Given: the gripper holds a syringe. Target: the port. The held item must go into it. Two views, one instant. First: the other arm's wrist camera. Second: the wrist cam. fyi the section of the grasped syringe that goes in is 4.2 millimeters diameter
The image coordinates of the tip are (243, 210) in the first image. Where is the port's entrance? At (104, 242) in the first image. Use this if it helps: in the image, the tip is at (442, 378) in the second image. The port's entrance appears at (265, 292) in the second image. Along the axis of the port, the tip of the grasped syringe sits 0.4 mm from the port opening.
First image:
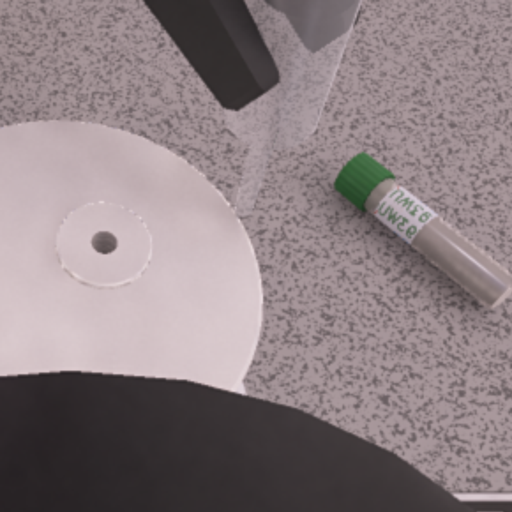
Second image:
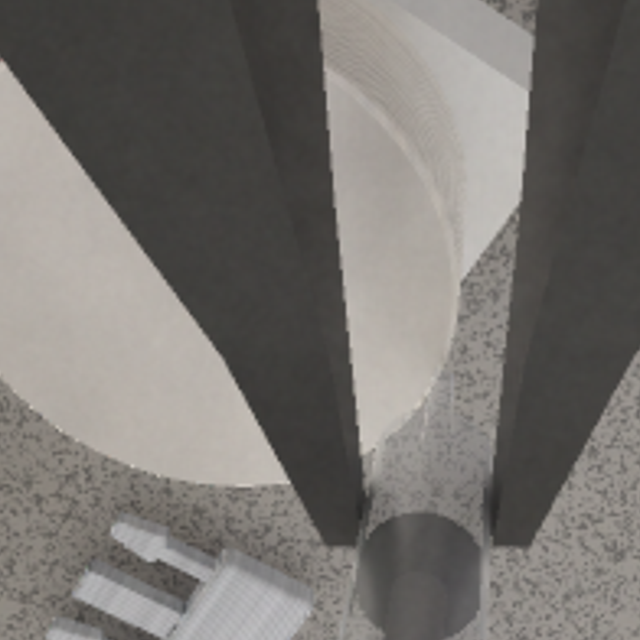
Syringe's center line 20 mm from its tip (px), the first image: (265, 131)
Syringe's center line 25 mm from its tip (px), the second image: (433, 466)
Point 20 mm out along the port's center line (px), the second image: (239, 371)
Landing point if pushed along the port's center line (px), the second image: (443, 376)
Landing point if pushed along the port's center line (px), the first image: (242, 211)
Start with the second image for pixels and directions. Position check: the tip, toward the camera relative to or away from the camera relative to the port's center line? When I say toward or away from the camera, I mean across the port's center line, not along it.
Away
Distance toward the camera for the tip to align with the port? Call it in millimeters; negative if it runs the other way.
+7.4
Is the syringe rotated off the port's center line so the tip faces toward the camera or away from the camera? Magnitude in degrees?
7 deg away
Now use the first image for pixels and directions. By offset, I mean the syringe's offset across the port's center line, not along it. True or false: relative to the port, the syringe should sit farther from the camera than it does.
False
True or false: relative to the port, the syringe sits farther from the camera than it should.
True
